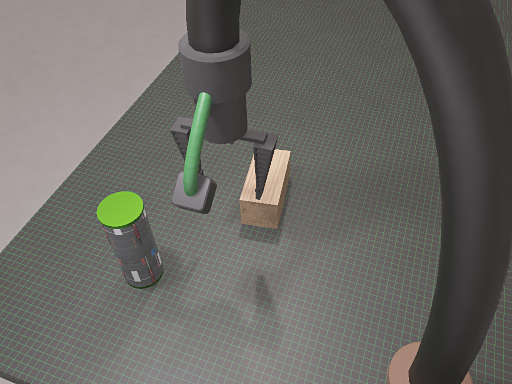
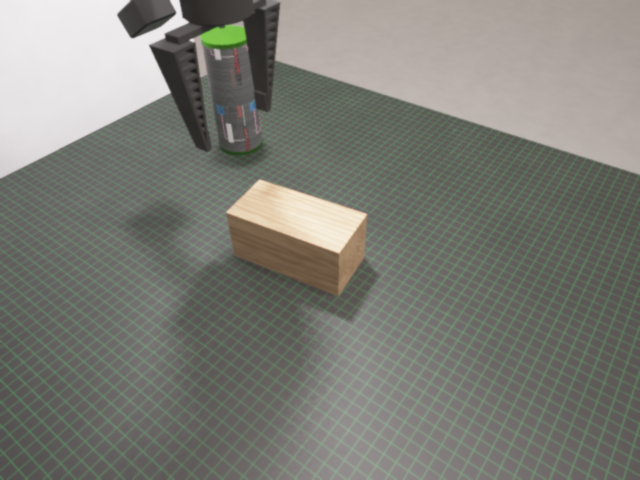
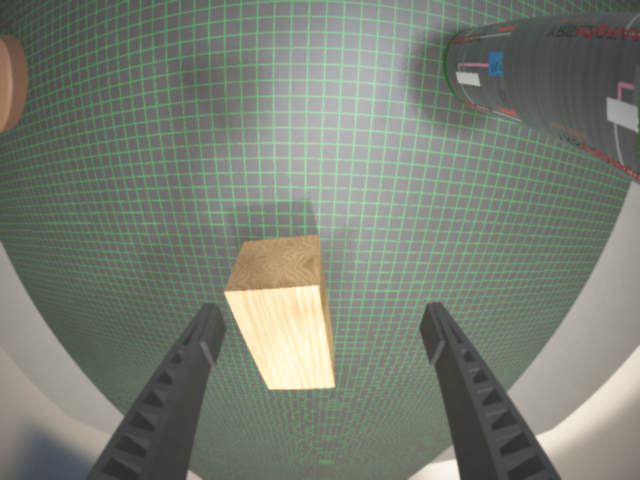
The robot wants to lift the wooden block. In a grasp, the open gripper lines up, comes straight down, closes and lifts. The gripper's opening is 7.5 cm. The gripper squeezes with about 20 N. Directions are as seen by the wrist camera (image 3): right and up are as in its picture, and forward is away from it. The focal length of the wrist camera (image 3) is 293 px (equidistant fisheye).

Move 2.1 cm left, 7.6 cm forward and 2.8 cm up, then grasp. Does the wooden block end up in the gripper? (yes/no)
no

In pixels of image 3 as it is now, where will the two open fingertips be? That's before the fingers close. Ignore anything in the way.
[229, 241] and [348, 240]

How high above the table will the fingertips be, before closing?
2.1 cm
